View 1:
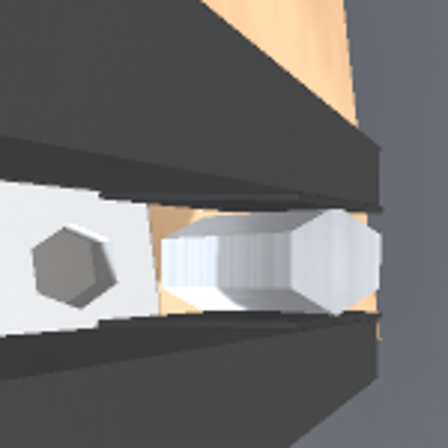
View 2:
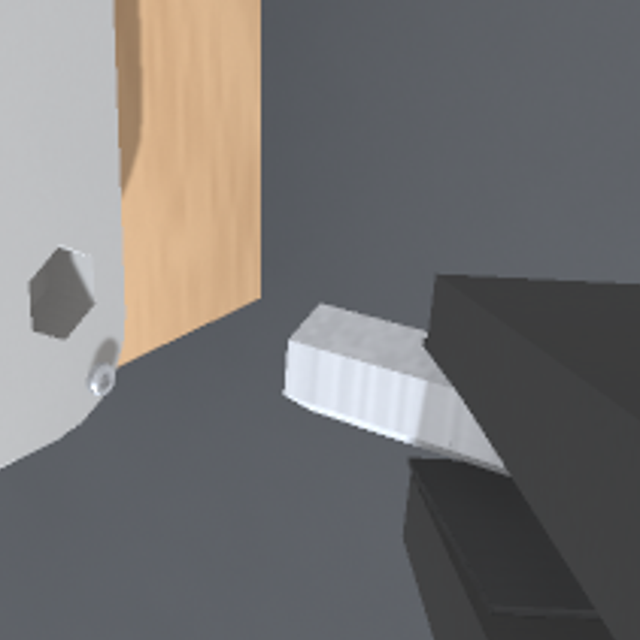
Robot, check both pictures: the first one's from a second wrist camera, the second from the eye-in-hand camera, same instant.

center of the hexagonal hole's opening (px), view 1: (75, 266)
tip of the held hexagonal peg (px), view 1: (203, 263)
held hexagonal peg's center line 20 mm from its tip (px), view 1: (282, 261)
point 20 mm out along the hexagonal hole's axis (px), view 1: (134, 266)
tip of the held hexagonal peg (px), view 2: (315, 357)
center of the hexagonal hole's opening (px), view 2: (62, 293)
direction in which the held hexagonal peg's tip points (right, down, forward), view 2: [-0.72, -0.21, 0.66]
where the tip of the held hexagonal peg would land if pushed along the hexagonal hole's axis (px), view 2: (82, 285)
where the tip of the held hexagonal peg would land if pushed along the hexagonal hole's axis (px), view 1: (100, 264)
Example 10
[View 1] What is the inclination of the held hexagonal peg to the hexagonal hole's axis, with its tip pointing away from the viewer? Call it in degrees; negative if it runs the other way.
0
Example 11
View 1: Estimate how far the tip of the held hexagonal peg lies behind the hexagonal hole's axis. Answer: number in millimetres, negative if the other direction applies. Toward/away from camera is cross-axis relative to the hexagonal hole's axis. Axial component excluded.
3
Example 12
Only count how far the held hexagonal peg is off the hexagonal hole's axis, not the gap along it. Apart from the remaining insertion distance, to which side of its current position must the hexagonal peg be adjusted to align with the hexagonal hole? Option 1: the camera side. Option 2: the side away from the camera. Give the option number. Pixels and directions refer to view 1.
1
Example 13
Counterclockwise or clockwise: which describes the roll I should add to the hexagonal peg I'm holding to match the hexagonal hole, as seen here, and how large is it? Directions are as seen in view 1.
Counterclockwise, 7°.
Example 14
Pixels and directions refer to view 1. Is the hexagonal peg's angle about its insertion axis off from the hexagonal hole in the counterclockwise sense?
No.
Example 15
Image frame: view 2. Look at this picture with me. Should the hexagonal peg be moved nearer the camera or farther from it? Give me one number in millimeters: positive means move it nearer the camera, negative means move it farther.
+3 mm
